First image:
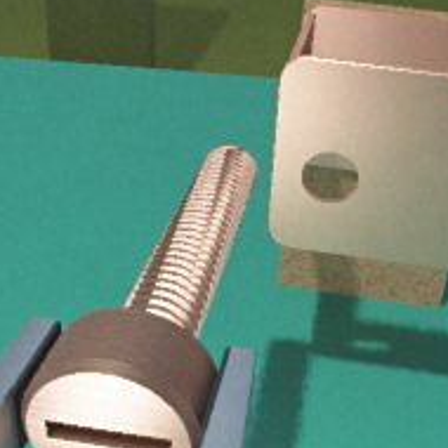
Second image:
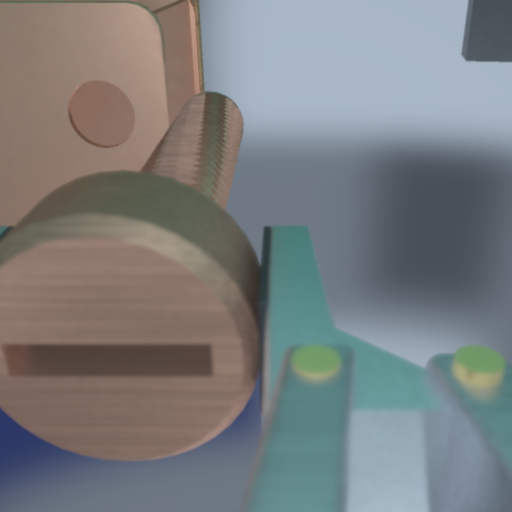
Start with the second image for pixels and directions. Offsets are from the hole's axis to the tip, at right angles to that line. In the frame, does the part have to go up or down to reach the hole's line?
It has to go up in the frame.
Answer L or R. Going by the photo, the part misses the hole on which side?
R
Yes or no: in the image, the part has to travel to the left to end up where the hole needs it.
Yes
